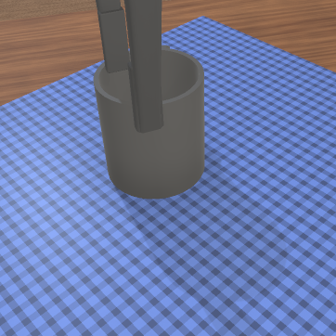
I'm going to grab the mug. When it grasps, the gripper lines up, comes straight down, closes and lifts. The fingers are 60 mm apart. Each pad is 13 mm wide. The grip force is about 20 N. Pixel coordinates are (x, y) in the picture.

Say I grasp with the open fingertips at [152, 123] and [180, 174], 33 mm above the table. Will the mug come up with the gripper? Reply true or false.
true
